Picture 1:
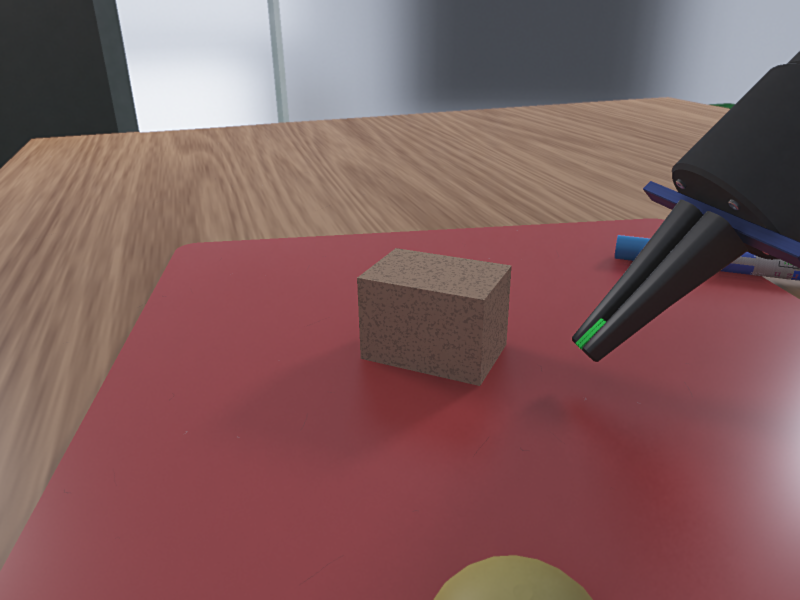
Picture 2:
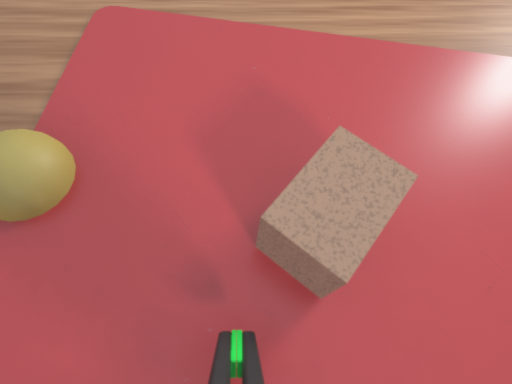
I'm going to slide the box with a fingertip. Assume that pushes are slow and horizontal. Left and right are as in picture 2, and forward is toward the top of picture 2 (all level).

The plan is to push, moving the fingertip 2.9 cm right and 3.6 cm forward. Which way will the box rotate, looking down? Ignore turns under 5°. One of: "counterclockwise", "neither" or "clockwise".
neither

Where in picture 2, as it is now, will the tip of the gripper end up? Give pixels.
[299, 257]
